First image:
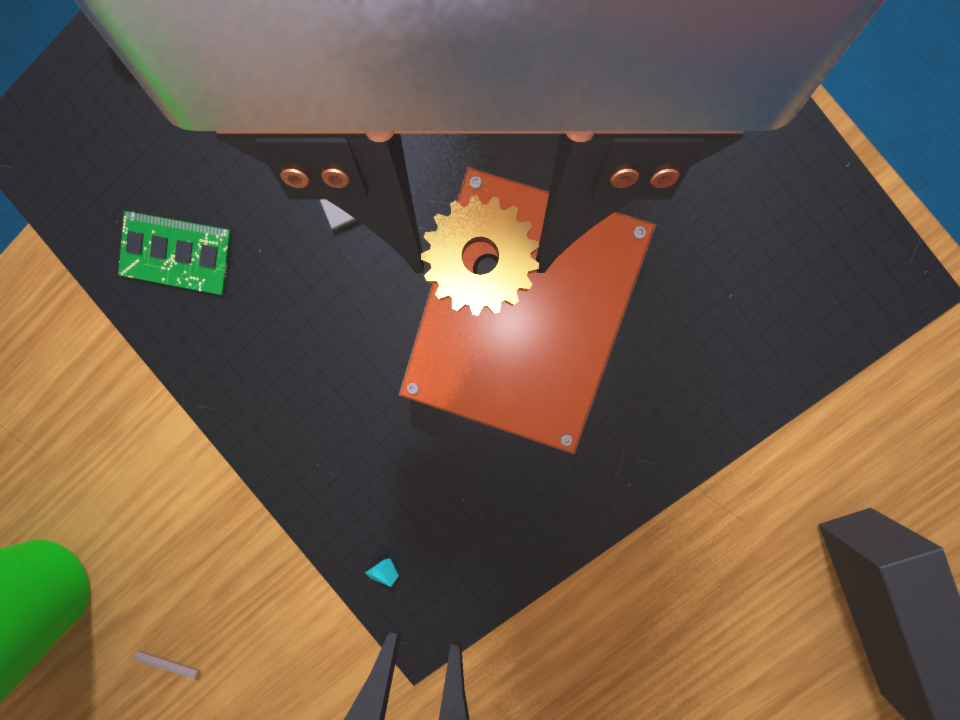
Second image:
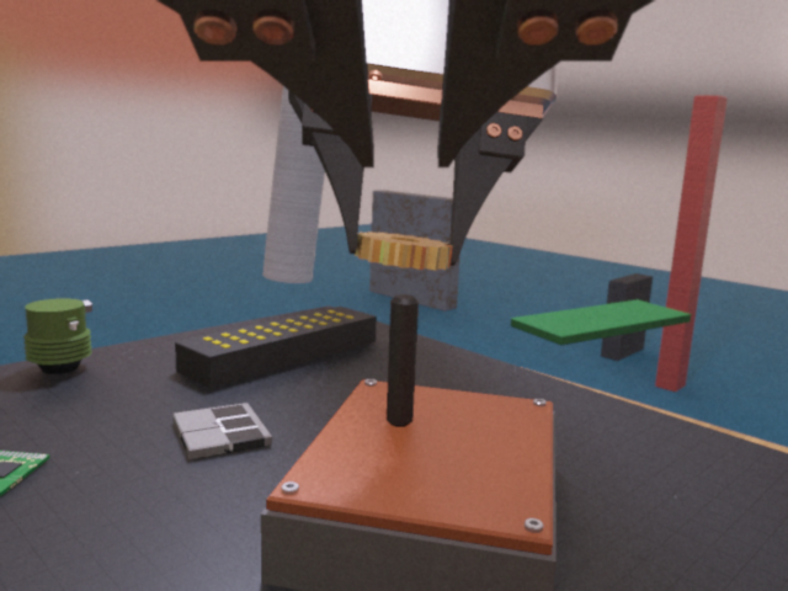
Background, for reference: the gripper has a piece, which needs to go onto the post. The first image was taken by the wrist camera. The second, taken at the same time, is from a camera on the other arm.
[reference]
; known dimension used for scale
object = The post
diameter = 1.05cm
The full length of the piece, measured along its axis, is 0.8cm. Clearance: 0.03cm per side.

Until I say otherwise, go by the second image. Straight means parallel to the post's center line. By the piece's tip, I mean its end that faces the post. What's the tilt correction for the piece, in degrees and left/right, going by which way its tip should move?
5° right
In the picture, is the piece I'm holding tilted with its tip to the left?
Yes
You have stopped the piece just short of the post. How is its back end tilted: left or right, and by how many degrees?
Right, 5°
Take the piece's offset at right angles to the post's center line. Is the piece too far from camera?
Yes
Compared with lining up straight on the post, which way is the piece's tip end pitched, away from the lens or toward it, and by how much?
Toward the lens, 3°
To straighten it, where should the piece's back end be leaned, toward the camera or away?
It should be leaned toward the camera.
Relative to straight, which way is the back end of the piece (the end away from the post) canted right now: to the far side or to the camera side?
Far side
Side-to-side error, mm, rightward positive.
-1.5 mm
